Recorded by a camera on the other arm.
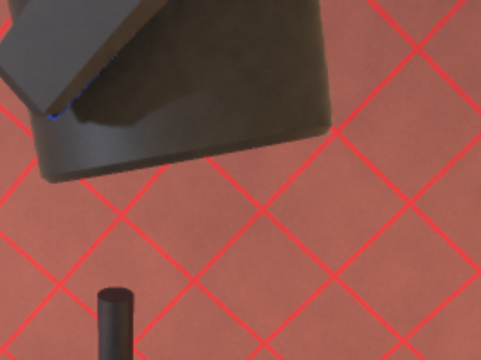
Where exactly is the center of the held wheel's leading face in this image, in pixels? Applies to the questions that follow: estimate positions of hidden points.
(185, 159)
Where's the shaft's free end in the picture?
(115, 294)
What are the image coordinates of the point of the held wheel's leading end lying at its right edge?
(332, 132)
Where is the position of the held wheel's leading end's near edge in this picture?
(181, 162)
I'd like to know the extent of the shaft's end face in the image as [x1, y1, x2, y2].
[97, 286, 133, 302]
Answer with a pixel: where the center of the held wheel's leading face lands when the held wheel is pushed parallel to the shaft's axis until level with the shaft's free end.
(180, 304)
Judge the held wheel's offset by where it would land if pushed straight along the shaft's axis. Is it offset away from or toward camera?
Toward
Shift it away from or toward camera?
Away
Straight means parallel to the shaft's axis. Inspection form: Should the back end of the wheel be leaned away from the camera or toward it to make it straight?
The back end should be leaned 18° toward the camera.
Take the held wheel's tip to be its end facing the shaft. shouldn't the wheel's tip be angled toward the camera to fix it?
no
